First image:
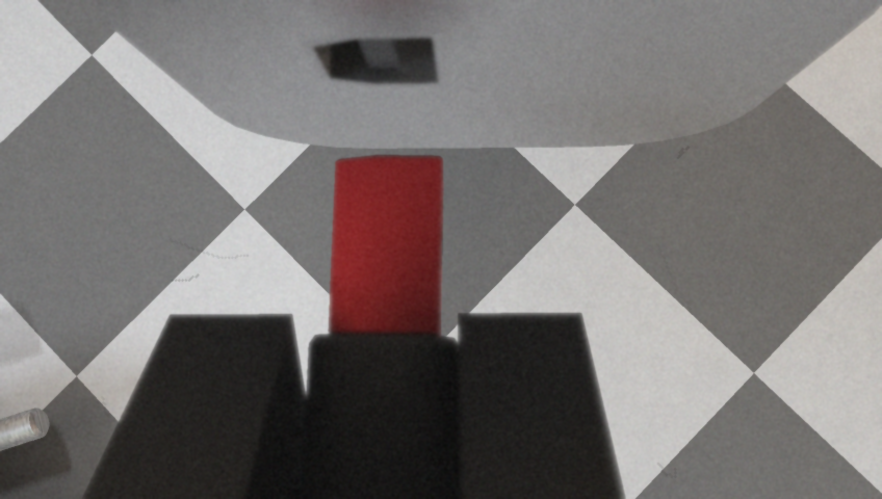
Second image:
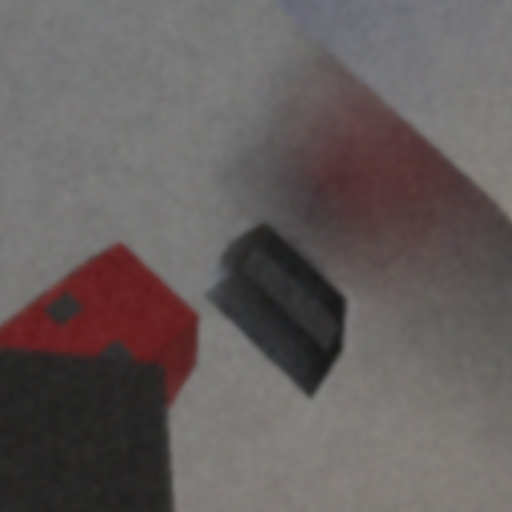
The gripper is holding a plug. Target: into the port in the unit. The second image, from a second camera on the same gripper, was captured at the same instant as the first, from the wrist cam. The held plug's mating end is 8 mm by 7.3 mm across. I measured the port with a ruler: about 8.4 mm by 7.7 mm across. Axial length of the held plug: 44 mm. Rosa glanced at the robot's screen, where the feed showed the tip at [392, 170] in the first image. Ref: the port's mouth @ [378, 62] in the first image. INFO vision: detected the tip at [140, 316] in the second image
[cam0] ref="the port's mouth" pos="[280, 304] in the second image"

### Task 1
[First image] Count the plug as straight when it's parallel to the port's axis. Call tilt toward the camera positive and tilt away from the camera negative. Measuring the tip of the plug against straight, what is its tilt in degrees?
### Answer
-3°
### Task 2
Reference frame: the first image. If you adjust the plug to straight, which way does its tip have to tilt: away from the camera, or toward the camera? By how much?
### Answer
Toward the camera, 3 degrees
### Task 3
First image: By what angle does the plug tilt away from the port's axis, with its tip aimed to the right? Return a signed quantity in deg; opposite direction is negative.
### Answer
1
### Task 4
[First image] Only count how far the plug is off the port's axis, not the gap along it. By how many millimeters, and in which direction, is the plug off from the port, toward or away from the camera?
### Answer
3.9 mm away from the camera
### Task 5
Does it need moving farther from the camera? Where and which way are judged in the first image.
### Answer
No.
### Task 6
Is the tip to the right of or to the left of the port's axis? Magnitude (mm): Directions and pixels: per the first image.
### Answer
right, 1.1 mm
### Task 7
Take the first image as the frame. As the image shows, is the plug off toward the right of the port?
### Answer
Yes
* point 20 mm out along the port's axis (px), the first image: [374, 362]
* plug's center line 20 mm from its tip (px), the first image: [383, 457]
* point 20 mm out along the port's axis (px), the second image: [10, 497]
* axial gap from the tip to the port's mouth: 6.5 mm
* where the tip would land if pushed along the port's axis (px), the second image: [224, 259]
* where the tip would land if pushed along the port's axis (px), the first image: [393, 82]
